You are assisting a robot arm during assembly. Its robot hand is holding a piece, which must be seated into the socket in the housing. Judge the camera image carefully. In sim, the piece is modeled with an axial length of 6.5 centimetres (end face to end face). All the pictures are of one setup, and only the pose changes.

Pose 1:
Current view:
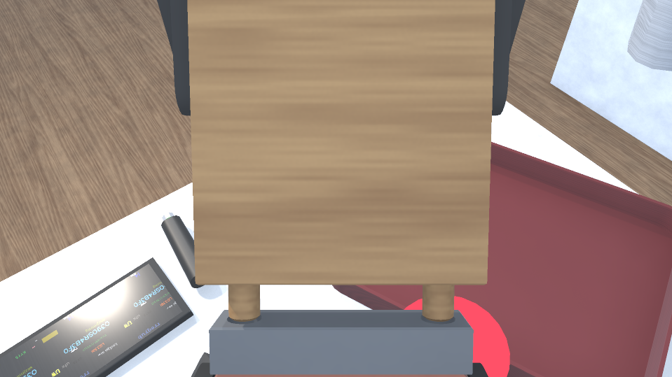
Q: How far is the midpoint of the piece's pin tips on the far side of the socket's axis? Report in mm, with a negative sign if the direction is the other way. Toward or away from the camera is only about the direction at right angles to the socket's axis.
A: 0

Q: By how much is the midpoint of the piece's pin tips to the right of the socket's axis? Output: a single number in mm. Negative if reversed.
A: 0

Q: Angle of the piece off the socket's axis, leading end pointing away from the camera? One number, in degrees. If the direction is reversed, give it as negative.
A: 0

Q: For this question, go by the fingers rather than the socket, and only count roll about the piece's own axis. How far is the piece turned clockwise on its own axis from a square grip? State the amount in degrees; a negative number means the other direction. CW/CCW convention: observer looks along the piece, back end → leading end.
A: 0

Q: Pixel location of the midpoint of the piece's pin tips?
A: (341, 317)

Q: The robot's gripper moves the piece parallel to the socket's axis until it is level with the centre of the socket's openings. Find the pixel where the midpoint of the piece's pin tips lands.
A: (341, 318)

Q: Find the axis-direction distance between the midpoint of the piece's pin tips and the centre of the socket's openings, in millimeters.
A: 0 mm

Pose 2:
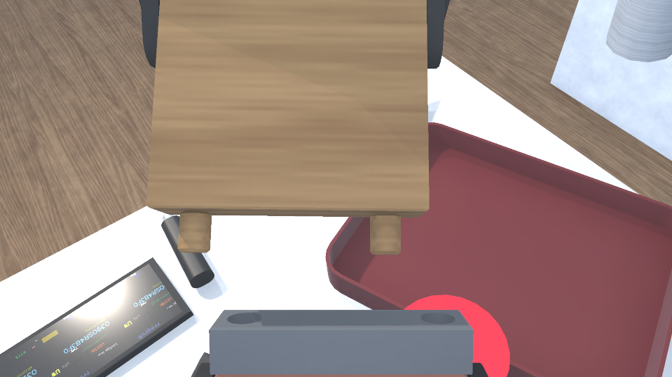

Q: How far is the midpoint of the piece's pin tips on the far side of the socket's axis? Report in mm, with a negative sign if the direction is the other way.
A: 3

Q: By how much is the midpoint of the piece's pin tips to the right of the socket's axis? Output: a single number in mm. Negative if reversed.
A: -11

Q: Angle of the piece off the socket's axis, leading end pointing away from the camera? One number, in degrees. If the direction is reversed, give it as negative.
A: -14

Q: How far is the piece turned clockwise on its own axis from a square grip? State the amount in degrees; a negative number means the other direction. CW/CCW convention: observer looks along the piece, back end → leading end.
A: 0

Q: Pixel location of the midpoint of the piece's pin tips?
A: (289, 253)

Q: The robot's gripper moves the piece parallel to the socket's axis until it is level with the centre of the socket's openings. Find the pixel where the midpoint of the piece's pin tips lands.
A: (290, 314)

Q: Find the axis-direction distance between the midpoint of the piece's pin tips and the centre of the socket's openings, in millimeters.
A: 13 mm

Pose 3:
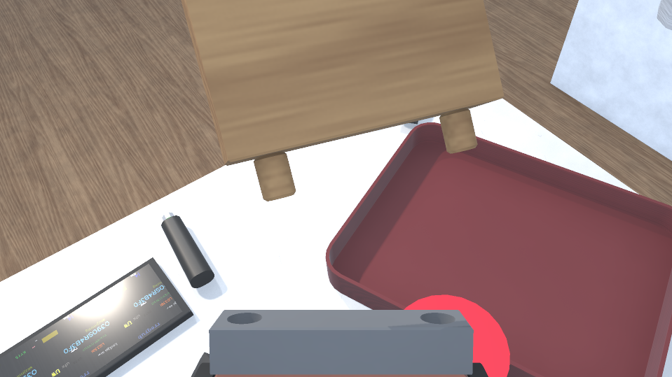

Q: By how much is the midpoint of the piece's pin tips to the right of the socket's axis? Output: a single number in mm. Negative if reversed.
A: 7

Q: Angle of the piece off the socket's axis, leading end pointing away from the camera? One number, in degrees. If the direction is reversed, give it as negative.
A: 0

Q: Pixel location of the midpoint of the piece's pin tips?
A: (376, 173)

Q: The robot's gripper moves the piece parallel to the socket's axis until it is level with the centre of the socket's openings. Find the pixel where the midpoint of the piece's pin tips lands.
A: (375, 318)

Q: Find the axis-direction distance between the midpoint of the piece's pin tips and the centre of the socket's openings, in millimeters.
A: 30 mm

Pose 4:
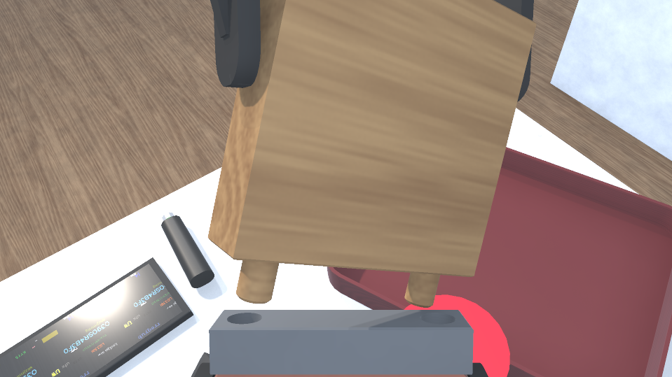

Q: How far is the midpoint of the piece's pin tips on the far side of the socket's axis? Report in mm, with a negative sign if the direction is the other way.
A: -3

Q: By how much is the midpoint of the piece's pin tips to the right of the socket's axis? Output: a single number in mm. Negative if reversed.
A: 1

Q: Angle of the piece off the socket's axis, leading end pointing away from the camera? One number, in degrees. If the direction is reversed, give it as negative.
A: -1

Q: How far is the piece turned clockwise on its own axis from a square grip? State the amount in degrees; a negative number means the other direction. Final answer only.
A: -1

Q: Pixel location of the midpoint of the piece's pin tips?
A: (344, 301)

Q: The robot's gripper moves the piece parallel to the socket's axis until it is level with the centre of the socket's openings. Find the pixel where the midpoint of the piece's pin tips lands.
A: (344, 322)

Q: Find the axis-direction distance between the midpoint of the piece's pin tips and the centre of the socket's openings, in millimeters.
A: 4 mm

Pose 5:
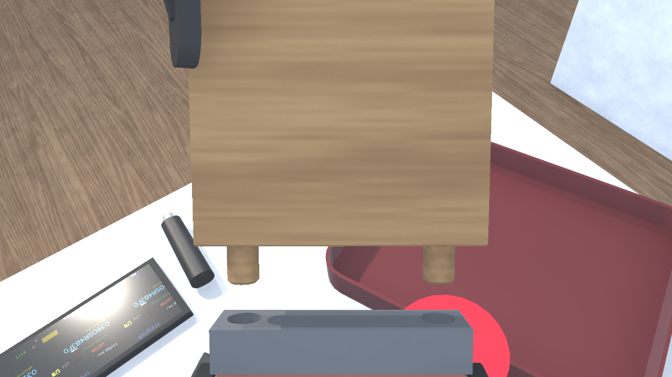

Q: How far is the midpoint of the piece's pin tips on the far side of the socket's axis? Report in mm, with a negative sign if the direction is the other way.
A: 0

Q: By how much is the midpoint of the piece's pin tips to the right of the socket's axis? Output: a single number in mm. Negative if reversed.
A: 0

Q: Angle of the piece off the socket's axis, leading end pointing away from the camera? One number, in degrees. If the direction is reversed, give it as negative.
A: 0

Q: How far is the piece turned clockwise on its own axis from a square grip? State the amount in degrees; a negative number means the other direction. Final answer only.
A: 25

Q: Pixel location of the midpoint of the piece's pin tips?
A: (340, 281)

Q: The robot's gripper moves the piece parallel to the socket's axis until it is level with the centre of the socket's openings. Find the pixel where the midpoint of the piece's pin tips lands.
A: (340, 318)

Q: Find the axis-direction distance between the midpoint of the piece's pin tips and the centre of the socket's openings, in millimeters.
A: 8 mm

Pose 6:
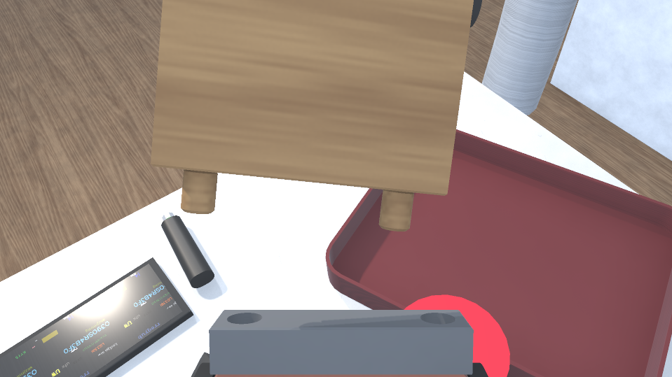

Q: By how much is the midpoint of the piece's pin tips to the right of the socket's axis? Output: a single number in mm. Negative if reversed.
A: -9

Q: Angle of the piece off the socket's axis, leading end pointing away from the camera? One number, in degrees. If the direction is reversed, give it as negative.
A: 1

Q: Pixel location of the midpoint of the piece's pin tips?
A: (298, 220)

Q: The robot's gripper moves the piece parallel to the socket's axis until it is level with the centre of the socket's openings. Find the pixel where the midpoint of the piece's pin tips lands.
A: (299, 318)

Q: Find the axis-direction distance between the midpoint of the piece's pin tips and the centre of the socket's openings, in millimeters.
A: 21 mm

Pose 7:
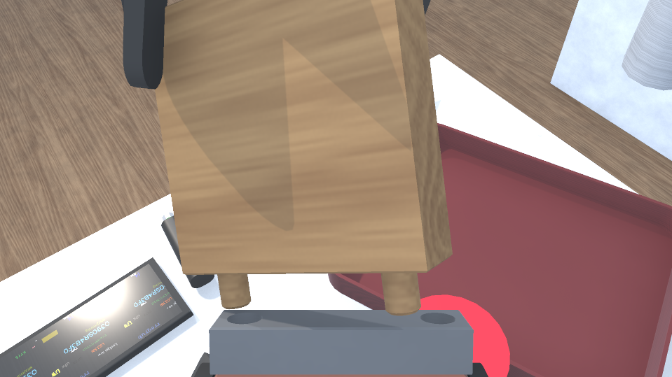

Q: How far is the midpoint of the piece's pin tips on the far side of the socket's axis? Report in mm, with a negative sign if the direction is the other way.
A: -3

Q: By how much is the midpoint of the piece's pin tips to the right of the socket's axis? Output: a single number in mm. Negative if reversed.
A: -6

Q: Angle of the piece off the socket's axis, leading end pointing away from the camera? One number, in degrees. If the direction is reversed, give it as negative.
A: -2

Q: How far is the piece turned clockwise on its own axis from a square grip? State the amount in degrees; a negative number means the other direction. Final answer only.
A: 30

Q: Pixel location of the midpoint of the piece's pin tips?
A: (312, 308)

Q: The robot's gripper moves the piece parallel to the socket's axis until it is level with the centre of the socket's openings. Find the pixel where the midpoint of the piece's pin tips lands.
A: (312, 323)

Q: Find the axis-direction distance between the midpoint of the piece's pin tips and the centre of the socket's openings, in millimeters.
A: 3 mm

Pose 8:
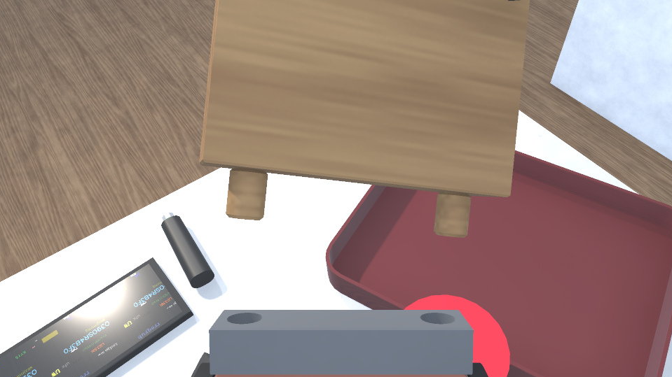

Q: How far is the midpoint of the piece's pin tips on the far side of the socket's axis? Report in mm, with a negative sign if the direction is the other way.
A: -10

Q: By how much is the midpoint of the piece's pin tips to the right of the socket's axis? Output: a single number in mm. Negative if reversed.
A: 3

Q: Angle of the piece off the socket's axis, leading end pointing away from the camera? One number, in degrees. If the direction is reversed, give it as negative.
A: -6

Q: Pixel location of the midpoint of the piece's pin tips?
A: (354, 227)

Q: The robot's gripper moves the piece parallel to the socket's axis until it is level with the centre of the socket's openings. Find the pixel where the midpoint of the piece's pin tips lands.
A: (353, 336)

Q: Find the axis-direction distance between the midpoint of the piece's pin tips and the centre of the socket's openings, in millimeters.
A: 21 mm
